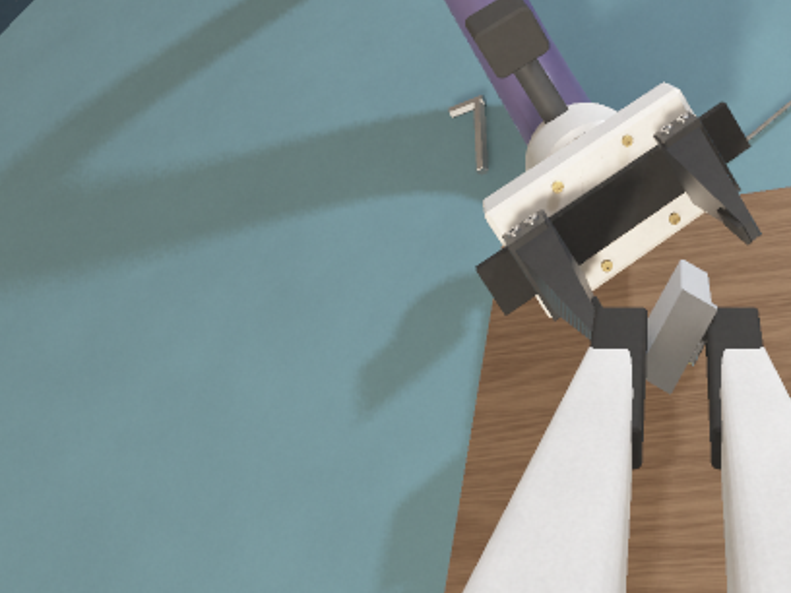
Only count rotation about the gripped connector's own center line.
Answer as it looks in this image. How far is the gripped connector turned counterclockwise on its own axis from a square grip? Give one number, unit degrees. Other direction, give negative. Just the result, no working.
-29.6
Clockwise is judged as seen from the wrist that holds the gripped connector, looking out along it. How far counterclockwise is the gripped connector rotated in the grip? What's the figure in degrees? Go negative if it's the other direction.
-29.6
